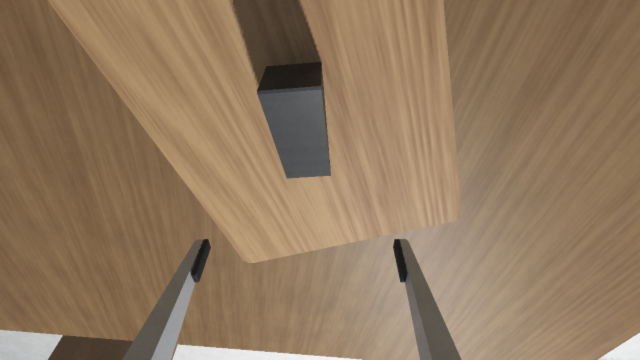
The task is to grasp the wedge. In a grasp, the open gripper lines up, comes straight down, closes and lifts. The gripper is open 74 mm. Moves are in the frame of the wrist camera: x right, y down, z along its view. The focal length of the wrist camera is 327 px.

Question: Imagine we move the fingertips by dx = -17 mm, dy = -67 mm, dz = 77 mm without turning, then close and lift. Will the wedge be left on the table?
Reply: No.

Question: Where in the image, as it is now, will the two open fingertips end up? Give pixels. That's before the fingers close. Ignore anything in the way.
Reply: (223, 115) and (338, 114)

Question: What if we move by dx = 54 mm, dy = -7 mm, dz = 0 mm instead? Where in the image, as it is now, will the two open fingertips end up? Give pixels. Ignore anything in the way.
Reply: (342, 226) and (527, 226)

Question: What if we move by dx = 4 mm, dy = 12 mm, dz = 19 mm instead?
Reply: (232, 261) and (393, 261)

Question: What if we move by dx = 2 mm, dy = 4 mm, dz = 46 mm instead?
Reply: (242, 233) and (378, 233)
